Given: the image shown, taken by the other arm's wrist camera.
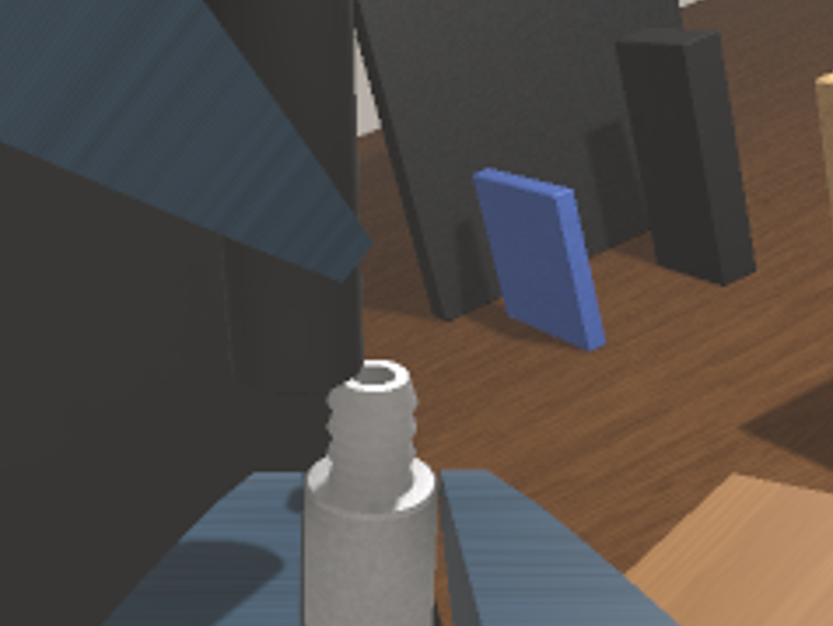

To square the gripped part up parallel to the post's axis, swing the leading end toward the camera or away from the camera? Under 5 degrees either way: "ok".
ok
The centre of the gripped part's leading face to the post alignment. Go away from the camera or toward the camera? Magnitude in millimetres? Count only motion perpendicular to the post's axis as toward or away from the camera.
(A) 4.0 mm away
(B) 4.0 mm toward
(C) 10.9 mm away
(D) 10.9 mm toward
C
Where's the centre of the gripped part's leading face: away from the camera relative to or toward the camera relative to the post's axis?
Toward
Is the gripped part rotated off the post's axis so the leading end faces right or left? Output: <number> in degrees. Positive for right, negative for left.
2
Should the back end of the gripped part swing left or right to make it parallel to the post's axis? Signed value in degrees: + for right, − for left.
2
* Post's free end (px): x=372, y=375
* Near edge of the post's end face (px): x=373, y=391
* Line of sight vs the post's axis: 63 degrees
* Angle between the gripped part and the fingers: 44 degrees
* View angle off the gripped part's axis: 63 degrees
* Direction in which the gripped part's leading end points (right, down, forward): [0.04, 0.87, 0.48]
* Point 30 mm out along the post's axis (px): x=376, y=133
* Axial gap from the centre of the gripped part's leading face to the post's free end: 6.8 mm
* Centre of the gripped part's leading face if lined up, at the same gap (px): x=373, y=324
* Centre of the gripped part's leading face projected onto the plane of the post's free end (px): x=298, y=417
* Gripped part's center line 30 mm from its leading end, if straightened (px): x=293, y=98
